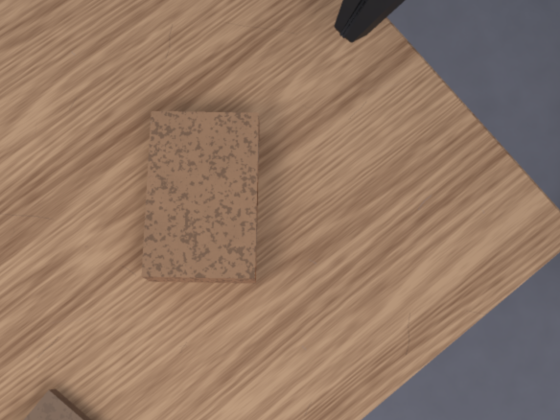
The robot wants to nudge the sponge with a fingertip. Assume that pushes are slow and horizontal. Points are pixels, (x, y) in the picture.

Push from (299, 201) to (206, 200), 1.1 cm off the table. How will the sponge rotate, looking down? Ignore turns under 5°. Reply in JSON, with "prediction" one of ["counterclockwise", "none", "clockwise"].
{"prediction": "none"}
